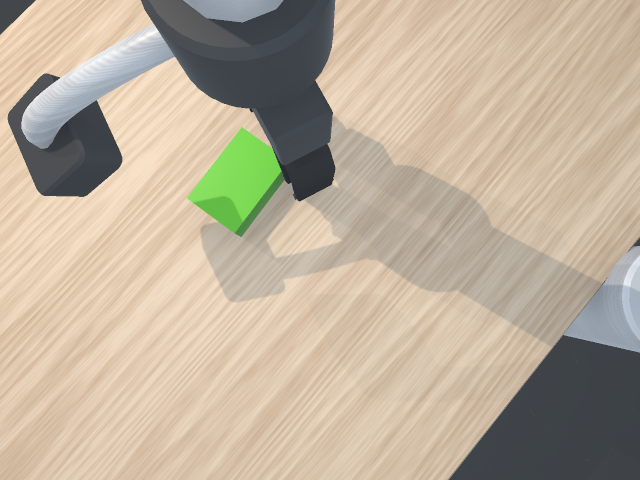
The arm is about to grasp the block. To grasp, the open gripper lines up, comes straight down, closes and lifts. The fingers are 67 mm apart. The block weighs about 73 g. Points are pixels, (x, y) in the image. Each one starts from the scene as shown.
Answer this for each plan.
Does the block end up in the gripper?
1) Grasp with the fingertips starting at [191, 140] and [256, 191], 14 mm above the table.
No.
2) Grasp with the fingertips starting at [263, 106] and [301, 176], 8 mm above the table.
No.
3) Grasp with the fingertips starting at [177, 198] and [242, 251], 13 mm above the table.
Yes.
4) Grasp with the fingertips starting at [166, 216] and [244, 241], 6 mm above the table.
No.
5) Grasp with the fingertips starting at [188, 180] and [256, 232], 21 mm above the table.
Yes.
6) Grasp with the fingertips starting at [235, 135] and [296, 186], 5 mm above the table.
Yes.
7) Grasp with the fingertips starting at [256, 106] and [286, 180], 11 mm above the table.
No.
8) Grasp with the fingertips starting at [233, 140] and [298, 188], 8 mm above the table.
Yes.
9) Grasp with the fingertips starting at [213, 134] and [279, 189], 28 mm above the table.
No.
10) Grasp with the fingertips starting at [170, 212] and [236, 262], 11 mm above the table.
No.
